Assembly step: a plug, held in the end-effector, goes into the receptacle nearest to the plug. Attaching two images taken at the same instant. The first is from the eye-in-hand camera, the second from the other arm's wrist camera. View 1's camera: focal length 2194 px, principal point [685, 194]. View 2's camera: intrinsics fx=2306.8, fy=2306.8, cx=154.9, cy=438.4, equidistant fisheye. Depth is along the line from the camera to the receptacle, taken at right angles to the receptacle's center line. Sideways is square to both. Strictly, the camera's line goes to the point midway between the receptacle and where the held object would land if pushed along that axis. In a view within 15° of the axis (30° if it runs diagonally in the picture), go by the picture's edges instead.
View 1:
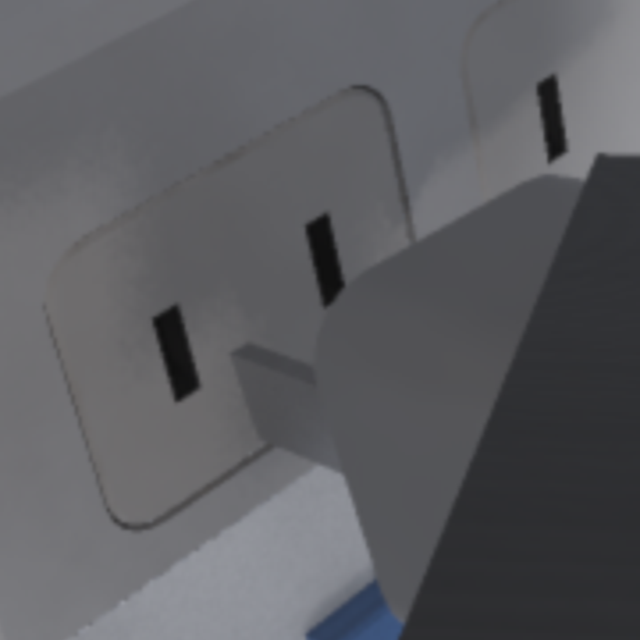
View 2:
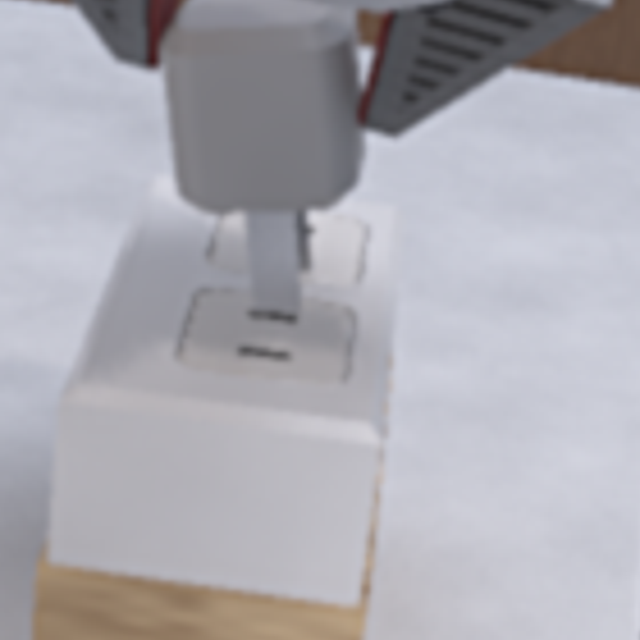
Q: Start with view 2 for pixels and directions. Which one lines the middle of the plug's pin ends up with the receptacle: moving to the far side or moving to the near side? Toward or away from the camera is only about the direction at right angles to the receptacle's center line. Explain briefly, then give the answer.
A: View 2: tip at [284, 291], receptacle at [268, 334]
View 1: tip at [329, 343], receptacle at [253, 306]
Let g be the gap along the axis, d the offset away from view 2's camera, and s the offset to the right in view 2
s ≈ 1.4 mm
In view 2 it looks 6.0 mm out along the axis: 0.92 g + 0.4 d = 6.0
In view 1 it looks -0.1 mm across the axis (down is positive): -0.81 d + 0.59 s = -0.1
Solving: g = 6.0 mm, d = 1.1 mm
Answer: Near side
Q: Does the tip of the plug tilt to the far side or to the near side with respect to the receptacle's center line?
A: Far side
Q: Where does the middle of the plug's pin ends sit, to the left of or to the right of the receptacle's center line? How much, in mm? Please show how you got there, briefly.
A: Tip at [284, 291], receptacle at [268, 334]
Gap along the axis ≈ 6.1 mm
Pushed straight in, it lands at [279, 332]
Its miss has a component of 10.0 px right
Scale that way ≈ 7.39 px/mm
Offset = 10.0 / 7.39 = 1.4 mm
Answer: 1.4 mm right
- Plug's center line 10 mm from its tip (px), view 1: [420, 376]
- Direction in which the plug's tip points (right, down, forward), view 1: [-0.68, -0.15, 0.71]
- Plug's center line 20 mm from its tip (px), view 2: [271, 152]
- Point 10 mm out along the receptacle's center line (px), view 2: [276, 266]
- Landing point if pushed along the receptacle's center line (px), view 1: [270, 313]
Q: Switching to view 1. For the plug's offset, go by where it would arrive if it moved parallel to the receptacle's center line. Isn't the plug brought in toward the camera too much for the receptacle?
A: No
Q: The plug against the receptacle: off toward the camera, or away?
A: away
